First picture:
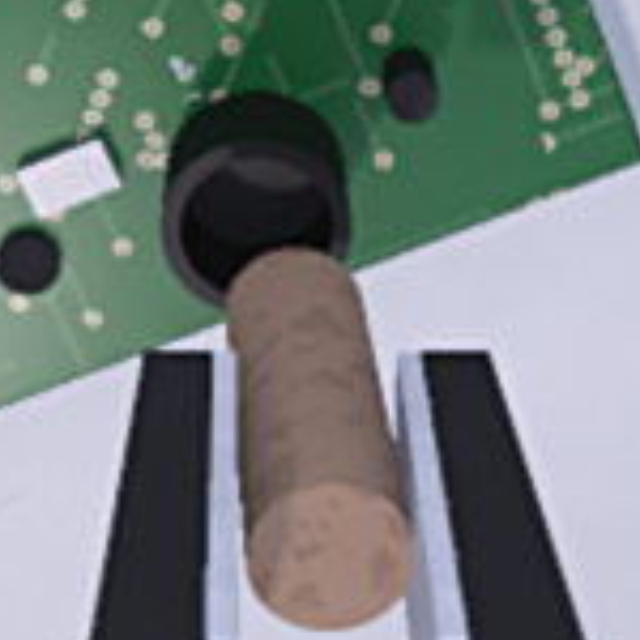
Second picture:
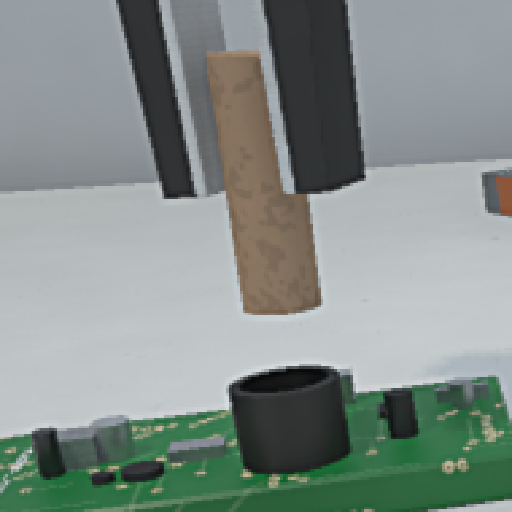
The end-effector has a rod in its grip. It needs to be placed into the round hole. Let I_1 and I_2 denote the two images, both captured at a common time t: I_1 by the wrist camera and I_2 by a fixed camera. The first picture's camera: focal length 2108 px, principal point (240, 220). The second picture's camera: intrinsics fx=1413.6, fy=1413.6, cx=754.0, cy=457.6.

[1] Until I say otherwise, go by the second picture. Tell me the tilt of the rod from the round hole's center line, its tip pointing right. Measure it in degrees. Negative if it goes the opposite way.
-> -2

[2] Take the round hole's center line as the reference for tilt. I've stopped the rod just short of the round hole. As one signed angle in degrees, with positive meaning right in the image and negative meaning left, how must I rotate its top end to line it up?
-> -2°

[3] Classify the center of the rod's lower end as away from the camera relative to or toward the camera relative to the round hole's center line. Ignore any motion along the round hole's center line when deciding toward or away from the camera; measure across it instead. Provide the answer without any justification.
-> toward

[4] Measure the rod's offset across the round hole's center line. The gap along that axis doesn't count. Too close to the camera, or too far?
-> Too close.

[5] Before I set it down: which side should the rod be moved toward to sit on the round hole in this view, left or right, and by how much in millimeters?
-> Left, 2.0 millimeters

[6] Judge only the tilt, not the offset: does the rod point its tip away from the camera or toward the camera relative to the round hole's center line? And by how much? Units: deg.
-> away, 1 deg

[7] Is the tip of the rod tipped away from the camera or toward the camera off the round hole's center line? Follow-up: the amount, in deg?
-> away, 1 deg

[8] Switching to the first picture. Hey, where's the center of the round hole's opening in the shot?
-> (256, 230)

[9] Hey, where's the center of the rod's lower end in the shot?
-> (294, 312)

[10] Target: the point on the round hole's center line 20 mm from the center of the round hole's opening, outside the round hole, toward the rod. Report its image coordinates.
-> (257, 318)

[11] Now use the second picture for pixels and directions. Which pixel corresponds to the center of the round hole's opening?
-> (283, 380)

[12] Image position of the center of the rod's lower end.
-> (282, 306)

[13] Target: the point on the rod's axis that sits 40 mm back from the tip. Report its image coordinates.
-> (250, 70)

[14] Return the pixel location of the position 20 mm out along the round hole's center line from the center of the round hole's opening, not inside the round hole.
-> (264, 271)

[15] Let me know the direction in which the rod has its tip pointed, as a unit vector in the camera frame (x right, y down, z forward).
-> [0.02, 0.94, 0.34]

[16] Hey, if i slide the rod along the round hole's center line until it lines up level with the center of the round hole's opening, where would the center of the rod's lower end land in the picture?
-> (296, 383)

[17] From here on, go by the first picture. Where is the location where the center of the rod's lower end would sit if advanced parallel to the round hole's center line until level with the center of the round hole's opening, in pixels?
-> (291, 250)
